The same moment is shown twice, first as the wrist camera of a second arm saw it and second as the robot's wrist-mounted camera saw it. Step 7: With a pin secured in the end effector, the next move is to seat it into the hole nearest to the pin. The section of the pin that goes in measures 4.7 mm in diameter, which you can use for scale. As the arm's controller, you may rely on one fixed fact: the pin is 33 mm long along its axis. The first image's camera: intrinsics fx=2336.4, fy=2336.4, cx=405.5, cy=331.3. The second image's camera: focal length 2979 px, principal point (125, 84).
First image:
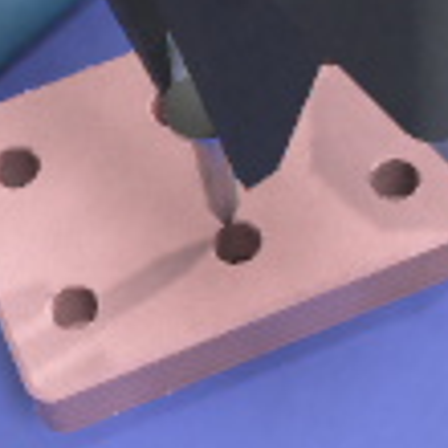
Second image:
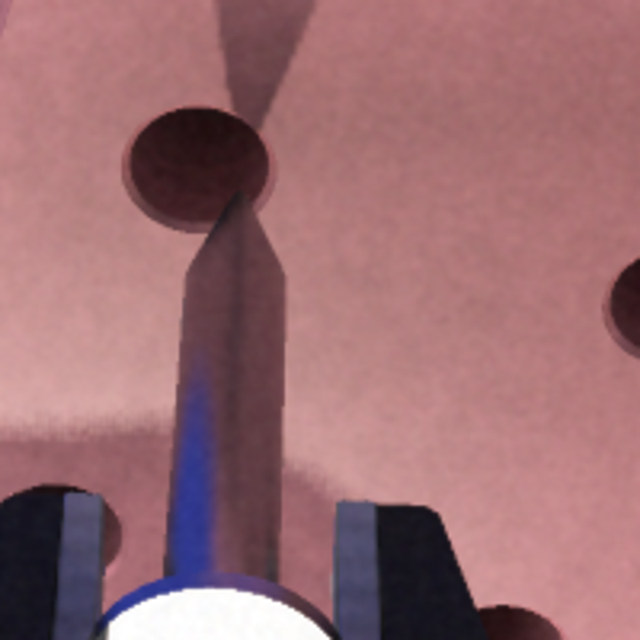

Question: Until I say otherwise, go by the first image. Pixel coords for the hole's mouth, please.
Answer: (235, 241)

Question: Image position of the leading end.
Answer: (228, 225)

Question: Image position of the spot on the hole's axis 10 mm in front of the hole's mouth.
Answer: (228, 208)

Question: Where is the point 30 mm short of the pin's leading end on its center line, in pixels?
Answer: (204, 117)

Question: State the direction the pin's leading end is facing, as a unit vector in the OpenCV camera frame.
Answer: [0.03, 0.42, 0.90]

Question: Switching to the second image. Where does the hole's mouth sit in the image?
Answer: (198, 170)

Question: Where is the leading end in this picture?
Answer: (239, 196)

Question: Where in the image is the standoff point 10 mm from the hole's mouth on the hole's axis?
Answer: (190, 294)

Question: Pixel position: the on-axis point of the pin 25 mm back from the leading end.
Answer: (222, 548)

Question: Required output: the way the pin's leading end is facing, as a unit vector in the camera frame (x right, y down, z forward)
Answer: [0.06, -0.54, 0.84]

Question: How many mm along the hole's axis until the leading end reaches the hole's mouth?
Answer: 1.6 mm

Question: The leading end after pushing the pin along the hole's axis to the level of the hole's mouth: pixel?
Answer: (240, 178)

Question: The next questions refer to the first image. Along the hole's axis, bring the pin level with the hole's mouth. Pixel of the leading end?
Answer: (229, 230)

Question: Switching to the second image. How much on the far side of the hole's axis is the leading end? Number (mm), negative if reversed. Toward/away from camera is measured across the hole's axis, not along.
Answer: 0.3
